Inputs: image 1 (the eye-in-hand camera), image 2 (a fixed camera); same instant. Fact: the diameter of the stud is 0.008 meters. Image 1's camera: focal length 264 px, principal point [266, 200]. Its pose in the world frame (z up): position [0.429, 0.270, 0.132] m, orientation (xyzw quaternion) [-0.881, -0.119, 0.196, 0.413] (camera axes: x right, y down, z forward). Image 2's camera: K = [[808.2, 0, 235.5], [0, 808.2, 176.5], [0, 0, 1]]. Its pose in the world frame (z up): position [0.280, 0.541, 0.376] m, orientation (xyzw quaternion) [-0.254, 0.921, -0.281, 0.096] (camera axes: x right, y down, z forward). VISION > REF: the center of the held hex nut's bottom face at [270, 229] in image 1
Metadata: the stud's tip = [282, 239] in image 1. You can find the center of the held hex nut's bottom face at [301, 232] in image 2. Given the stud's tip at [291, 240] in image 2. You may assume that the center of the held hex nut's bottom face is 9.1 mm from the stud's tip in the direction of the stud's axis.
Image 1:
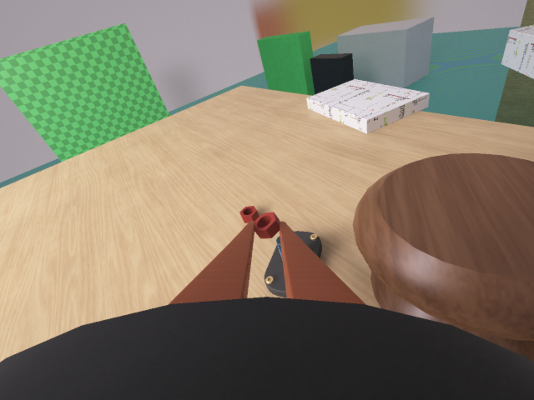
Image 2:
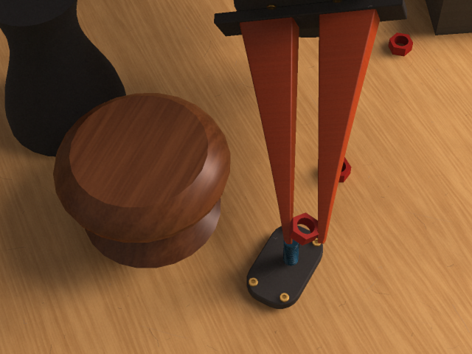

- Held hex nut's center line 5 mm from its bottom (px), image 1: [265, 223]
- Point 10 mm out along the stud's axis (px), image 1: [278, 226]
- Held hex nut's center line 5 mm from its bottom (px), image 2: [304, 227]
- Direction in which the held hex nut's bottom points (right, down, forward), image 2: [-0.22, 0.52, 0.83]
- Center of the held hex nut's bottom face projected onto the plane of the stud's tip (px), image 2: [301, 241]
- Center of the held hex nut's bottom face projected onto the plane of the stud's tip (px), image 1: [274, 240]

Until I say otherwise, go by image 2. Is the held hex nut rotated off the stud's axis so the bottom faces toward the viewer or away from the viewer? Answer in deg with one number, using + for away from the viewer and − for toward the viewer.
1

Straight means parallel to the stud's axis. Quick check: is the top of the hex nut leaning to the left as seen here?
No.
